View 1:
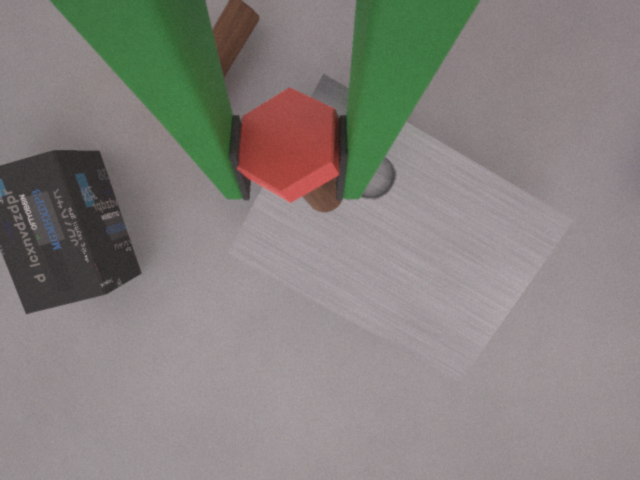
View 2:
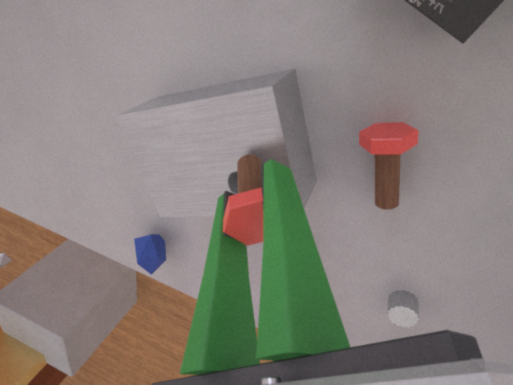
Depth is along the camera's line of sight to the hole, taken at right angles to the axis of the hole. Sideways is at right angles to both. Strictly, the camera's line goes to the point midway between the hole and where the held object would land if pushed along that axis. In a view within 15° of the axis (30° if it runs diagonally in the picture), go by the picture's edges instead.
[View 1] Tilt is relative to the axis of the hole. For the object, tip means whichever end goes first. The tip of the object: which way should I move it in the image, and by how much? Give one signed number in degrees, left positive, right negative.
11°

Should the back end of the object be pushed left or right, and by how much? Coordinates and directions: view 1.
Right, 11°

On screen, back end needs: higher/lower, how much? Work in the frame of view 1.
Lower, 23°

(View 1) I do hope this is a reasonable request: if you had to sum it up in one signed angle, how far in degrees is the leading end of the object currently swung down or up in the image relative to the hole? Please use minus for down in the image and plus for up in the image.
-23°

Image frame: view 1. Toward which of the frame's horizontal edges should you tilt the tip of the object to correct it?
Toward the top edge

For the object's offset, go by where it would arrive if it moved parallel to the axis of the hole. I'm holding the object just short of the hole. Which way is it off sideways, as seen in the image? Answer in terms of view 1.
Left.

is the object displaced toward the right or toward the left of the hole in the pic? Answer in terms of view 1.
toward the left

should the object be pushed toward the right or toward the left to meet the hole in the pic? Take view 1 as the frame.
toward the right

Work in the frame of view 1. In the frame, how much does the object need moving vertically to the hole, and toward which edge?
6 mm, toward the top edge

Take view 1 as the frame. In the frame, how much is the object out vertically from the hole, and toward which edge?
6 mm, toward the bottom edge
